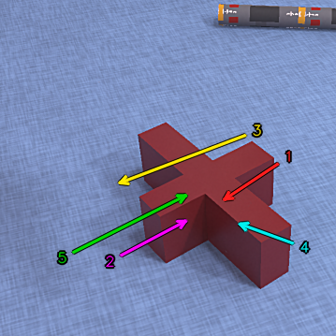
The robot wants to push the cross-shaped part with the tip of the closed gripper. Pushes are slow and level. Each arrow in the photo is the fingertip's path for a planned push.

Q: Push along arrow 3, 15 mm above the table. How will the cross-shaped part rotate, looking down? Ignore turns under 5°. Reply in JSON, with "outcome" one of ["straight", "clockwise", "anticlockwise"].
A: {"outcome": "anticlockwise"}
